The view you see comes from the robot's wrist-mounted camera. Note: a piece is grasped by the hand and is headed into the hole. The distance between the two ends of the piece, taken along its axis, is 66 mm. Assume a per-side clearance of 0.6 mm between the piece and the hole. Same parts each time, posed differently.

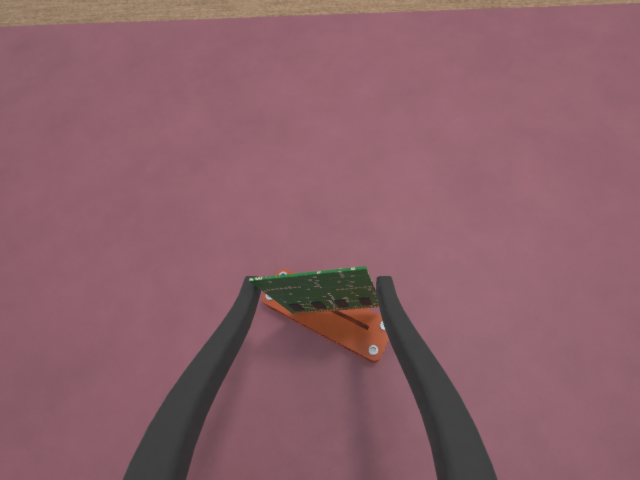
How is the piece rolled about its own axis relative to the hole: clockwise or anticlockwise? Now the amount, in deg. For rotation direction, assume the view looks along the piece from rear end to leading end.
Anticlockwise, 29°
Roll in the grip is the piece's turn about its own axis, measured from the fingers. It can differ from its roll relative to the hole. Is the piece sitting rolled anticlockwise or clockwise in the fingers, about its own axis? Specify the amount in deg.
Anticlockwise, 1°
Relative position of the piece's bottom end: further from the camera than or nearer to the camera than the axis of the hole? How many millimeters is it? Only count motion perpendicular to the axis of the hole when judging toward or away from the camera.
Nearer, 4.3 mm
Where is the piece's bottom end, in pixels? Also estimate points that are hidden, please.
(336, 309)
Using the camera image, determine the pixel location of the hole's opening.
(327, 307)
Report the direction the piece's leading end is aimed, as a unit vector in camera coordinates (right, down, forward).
[0.24, 0.44, 0.86]

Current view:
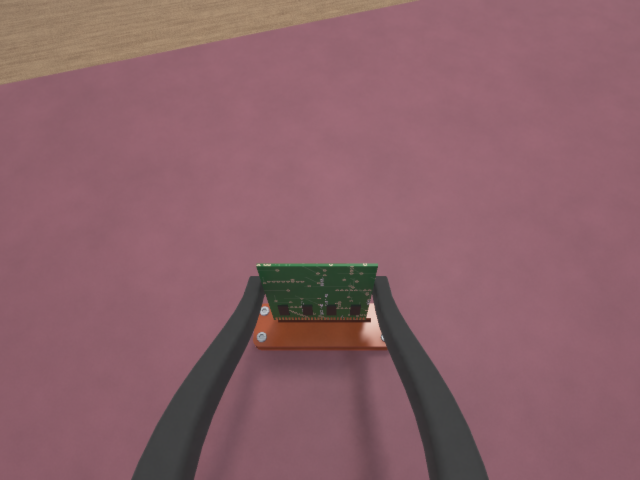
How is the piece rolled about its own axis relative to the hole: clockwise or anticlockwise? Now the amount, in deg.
0°
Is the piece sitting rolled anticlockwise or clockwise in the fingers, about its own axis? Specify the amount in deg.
0°
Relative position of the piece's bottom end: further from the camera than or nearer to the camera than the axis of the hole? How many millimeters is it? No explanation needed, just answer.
Further, 0.1 mm
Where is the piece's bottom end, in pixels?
(319, 318)
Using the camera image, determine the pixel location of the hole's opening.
(324, 320)
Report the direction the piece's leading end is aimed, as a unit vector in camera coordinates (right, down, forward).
[0.00, 0.58, 0.81]

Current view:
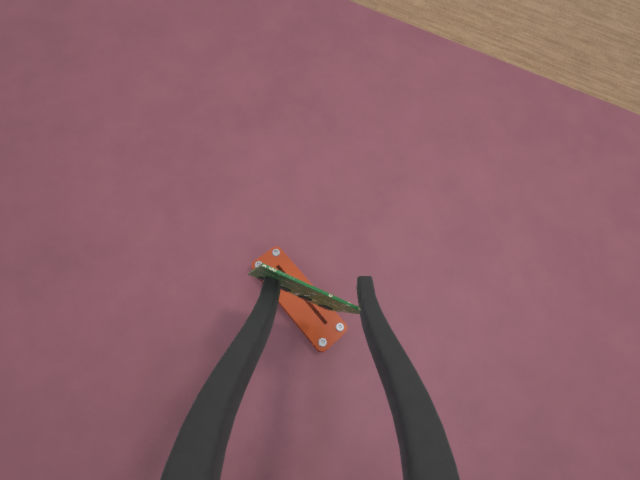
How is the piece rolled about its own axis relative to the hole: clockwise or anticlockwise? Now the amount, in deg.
Anticlockwise, 29°
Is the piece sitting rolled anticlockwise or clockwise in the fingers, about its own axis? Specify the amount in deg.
Clockwise, 23°
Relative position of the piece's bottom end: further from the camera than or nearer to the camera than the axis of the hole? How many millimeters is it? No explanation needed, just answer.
Nearer, 10.5 mm
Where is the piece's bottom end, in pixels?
(289, 291)
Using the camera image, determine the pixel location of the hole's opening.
(301, 293)
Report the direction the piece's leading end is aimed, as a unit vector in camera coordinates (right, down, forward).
[-0.31, 0.16, 0.94]

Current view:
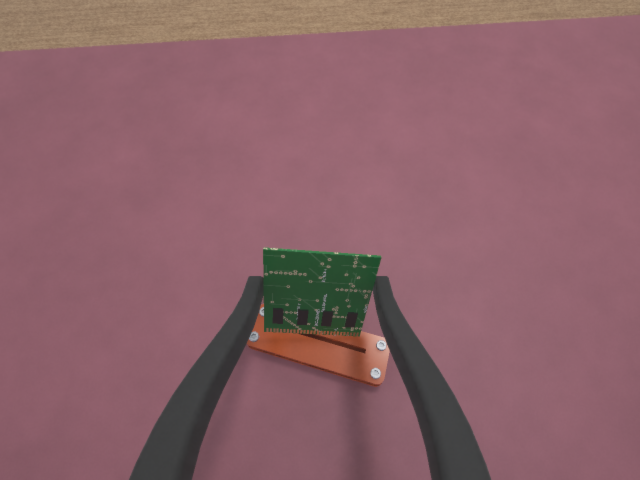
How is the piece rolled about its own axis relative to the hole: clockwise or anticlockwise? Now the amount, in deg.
Anticlockwise, 16°
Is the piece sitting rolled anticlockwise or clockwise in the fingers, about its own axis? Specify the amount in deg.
Anticlockwise, 1°
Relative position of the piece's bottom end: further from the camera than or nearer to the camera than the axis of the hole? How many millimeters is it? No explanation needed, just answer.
Further, 1.3 mm
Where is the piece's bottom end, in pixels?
(312, 333)
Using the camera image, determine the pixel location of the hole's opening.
(319, 337)
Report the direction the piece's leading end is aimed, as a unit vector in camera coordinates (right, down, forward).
[-0.11, 0.77, 0.62]

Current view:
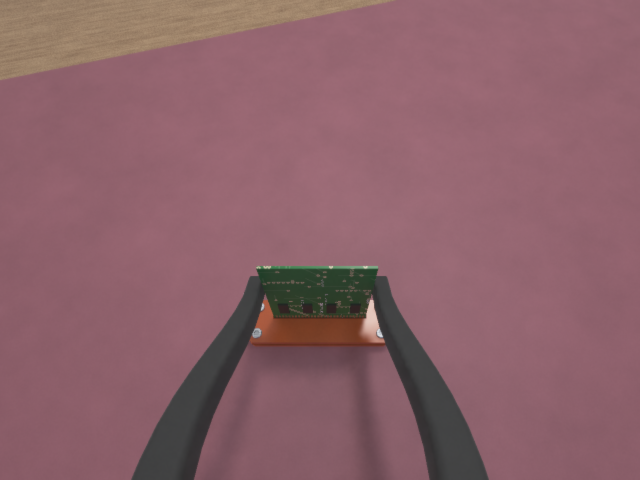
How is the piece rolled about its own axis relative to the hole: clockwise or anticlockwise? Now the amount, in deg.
0°
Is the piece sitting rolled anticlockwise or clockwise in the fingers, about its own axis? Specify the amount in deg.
0°
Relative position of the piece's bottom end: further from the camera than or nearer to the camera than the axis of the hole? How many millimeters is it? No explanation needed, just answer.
0.0 mm
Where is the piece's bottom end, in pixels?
(319, 316)
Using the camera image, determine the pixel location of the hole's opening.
(319, 316)
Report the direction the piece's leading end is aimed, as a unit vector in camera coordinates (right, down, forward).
[0.00, 0.55, 0.84]

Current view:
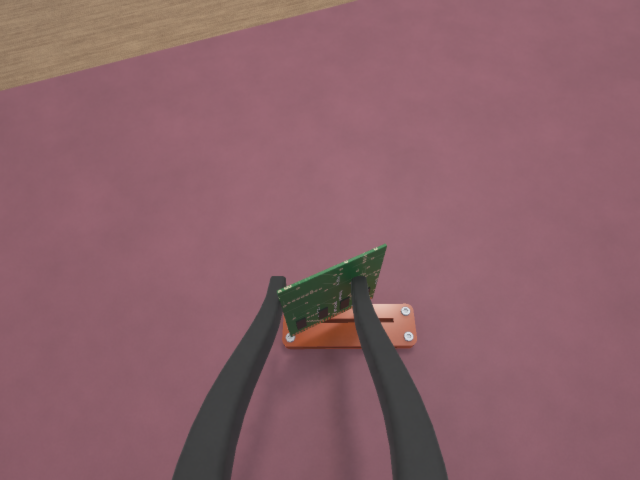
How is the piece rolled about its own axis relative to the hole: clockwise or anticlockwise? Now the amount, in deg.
Anticlockwise, 26°
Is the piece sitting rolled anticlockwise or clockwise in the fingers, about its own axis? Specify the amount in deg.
Anticlockwise, 26°
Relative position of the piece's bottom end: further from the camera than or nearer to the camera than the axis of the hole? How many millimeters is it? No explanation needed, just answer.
Nearer, 1.4 mm
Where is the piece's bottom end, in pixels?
(332, 316)
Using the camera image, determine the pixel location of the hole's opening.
(349, 320)
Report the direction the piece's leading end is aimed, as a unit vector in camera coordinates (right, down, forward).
[0.00, 0.55, 0.84]

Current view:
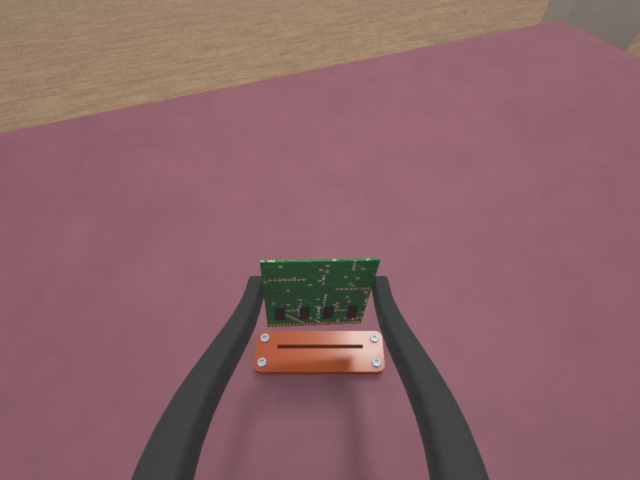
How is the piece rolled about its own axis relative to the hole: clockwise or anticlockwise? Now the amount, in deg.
Anticlockwise, 4°
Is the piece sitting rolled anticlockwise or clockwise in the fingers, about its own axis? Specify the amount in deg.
Anticlockwise, 5°
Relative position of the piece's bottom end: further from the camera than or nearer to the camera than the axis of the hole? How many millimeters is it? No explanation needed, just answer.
Further, 2.7 mm
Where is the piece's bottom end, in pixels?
(314, 324)
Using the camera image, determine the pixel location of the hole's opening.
(320, 346)
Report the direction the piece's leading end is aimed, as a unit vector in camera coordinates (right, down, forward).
[-0.07, 0.66, 0.75]

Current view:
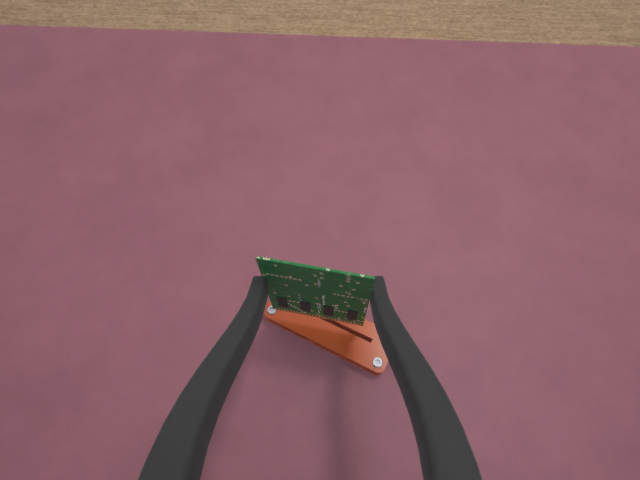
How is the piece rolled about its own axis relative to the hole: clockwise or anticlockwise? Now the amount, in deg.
Anticlockwise, 15°
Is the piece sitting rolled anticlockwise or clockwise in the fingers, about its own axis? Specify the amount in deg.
Clockwise, 11°
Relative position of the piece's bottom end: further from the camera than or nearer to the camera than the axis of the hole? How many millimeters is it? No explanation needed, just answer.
Nearer, 0.9 mm
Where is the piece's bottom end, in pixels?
(317, 316)
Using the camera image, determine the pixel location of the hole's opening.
(330, 321)
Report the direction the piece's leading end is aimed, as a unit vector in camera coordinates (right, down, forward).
[0.00, 0.55, 0.84]
